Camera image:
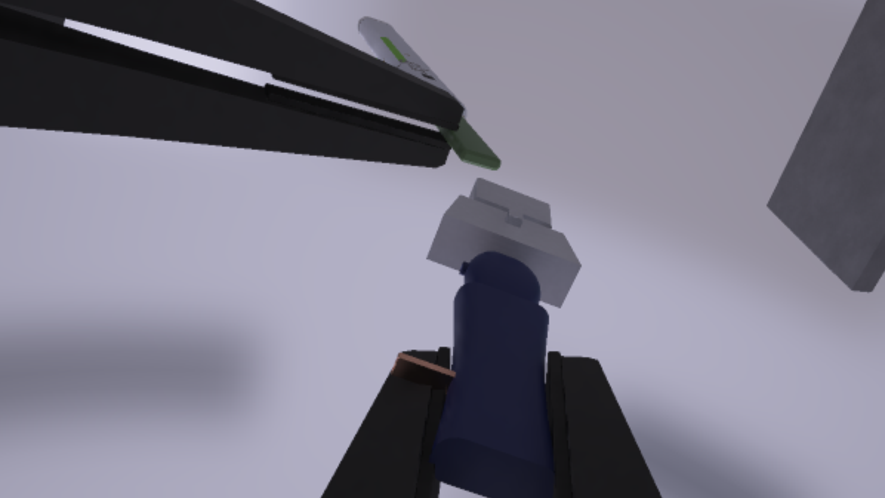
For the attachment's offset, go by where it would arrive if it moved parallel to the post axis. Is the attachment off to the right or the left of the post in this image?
The left
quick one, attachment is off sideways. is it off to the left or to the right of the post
to the left
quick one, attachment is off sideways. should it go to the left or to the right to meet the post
to the right
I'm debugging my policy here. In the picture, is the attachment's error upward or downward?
Downward
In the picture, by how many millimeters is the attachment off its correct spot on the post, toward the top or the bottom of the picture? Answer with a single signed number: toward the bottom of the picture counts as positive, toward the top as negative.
+1.9 mm
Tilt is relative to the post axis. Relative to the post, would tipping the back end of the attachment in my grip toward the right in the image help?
Yes
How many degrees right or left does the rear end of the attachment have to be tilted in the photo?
17.1° right.
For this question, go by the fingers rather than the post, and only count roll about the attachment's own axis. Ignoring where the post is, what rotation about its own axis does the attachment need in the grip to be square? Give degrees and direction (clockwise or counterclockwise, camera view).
20.0° counterclockwise
